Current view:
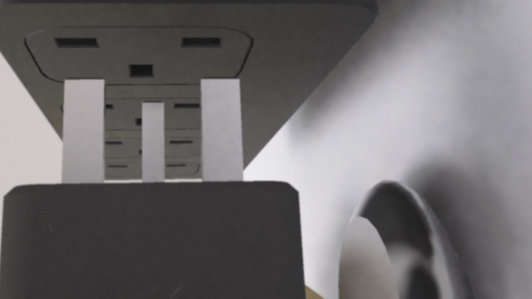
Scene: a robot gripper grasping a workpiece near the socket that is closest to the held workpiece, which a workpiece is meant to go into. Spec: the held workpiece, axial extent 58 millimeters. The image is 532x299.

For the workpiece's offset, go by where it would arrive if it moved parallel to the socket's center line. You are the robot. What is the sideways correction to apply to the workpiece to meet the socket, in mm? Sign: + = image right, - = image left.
-2 mm
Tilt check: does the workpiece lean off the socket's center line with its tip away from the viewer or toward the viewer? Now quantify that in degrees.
0°
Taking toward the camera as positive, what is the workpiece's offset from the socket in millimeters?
5 mm
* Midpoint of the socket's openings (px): (141, 59)
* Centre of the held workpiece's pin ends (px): (152, 95)
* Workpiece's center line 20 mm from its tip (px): (153, 207)
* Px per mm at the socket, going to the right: 5.3
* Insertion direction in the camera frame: [-0.03, -0.96, 0.27]
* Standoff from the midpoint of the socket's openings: 8 mm
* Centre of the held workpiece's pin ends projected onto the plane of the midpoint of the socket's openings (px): (152, 50)
